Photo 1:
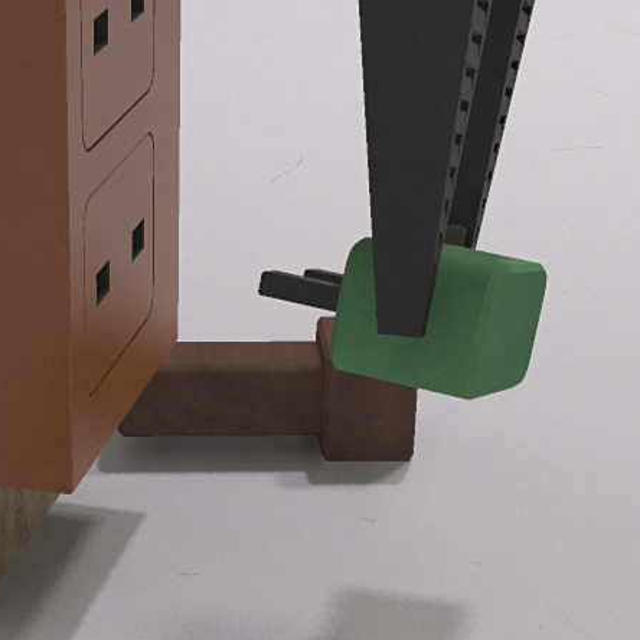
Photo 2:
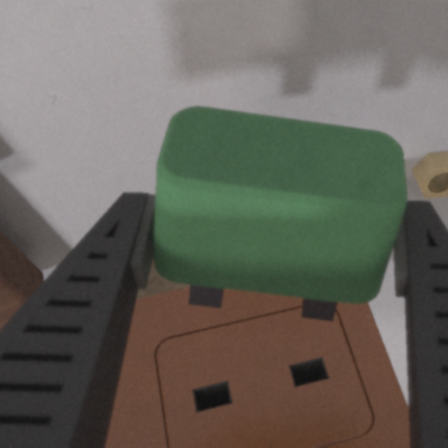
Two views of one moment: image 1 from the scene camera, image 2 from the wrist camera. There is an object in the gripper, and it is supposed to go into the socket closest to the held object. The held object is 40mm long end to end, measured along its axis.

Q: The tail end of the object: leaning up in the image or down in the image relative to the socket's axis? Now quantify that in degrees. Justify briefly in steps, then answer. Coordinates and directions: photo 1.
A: Leading end at [286, 280]
30 mm back along its center line: [456, 318]
If it were straight, that would be at [463, 298]
The difference has a component of 20.8 px down in the image
At about 6.09 px/mm, that's 20.8 / 6.09 = 3.4 mm
Its tail end leans asin(3.4 / 30) = 7° that way, so its leading end points up in the image
Answer: 7 degrees down
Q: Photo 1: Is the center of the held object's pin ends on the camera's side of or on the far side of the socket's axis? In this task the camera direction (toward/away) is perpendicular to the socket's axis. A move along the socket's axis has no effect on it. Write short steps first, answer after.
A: Photo 1: leading end at [286, 280], socket at [120, 261]
Photo 2: leading end at [262, 306], socket at [261, 384]
Let g be the gap along the axis, d the offset away from photo 1's camera, and s the offset downward in photo 1
s ≈ 0.6 mm
In photo 1 it looks 28.2 mm out along the axis: 0.97 g + 0.26 d = 28.2
In photo 2 it looks 1.6 mm across the axis (right is positive): -0.97 d + 0.23 s = 1.6
Solving: g = 29.5 mm, d = -1.5 mm
Answer: Camera's side
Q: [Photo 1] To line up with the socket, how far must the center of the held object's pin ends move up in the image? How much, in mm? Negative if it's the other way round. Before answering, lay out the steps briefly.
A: Leading end at [286, 280], socket at [120, 261]
Gap along the axis ≈ 29.6 mm
Pushed straight in, it lands at [118, 264]
Its miss has a component of 3.4 px down in the image
Scale that way ≈ 5.84 px/mm
Offset = 3.4 / 5.84 = 0.6 mm
Answer: 0.6
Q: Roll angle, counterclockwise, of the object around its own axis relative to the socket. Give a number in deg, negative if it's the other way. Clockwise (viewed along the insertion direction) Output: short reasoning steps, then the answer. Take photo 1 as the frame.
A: Across its leading end, its midline runs from [284, 292] to [289, 269]
Matched to the socket, that would run from [285, 291] to [287, 269]
So it's rolled about 18° clockwise
Answer: -18
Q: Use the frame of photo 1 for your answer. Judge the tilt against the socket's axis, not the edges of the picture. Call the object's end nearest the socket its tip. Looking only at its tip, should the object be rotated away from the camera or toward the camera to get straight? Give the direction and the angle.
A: Toward the camera, 8°
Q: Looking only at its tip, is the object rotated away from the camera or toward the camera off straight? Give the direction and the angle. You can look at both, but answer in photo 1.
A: Away from the camera, 8°
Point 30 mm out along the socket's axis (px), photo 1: [291, 277]
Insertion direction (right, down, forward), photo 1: [-0.97, -0.12, 0.21]
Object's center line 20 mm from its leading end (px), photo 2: [273, 235]
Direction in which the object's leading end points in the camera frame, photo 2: [-0.16, 0.78, 0.61]
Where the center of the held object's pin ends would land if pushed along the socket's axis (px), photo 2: [268, 382]
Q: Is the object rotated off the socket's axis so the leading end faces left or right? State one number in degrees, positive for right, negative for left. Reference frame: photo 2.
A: -9
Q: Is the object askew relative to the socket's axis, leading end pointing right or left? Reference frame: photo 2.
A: Left
